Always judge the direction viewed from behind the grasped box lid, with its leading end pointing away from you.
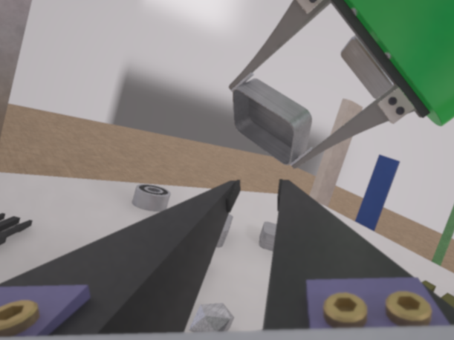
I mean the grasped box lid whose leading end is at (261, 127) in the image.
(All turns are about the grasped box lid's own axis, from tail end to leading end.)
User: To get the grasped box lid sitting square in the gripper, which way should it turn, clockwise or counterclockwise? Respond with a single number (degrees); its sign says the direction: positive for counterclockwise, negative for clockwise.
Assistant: 28
